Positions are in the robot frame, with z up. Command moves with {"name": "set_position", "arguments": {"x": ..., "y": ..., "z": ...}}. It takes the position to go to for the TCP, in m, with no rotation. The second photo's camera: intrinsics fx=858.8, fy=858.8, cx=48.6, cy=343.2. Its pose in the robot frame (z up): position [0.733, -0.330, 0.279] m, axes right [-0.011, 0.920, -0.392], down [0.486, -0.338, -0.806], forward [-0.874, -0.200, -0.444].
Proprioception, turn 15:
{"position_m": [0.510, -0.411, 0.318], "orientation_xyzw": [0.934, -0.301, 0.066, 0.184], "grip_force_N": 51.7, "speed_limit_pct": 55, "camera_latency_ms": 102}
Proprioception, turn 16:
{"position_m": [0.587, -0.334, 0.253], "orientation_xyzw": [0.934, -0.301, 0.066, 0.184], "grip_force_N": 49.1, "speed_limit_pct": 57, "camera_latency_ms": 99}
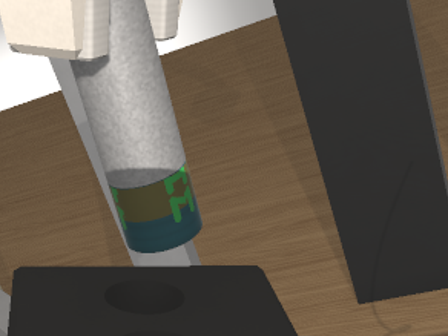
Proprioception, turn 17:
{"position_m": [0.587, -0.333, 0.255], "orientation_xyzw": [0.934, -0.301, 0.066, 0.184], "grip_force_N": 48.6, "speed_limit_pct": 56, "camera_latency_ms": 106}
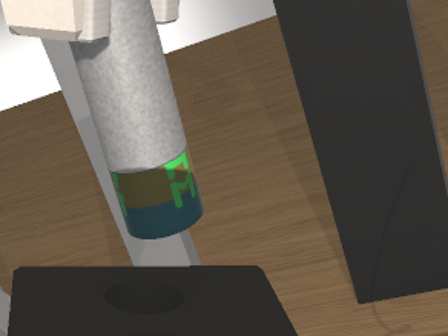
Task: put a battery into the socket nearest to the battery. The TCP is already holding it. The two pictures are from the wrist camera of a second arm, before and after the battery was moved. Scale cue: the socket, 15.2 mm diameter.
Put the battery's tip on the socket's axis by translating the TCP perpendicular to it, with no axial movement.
{"name": "set_position", "arguments": {"x": 0.588, "y": -0.336, "z": 0.256}}
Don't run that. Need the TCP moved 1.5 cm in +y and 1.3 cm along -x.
{"name": "set_position", "arguments": {"x": 0.574, "y": -0.318, "z": 0.255}}
